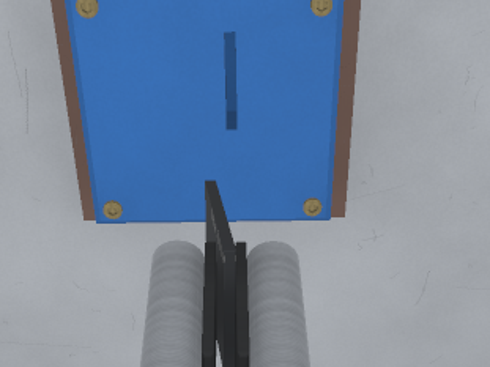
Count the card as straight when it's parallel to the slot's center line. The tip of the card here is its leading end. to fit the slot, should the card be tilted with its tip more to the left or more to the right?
right
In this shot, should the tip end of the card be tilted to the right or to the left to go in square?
It should be tilted to the right.
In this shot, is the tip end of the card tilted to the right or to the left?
It's tilted to the left.
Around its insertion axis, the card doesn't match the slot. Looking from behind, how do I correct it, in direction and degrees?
Counter-clockwise by 2°
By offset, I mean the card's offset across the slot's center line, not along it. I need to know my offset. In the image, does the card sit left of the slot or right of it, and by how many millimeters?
Left of it, 3.9 mm
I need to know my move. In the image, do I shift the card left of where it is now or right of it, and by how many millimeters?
Right of it, 3.9 mm
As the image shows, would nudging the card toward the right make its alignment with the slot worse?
No
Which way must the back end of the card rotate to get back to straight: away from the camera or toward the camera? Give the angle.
Away from the camera, 6°
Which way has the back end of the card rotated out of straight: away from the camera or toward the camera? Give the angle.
Toward the camera, 6°
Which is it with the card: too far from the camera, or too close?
Too far from the camera, 10.5 mm.
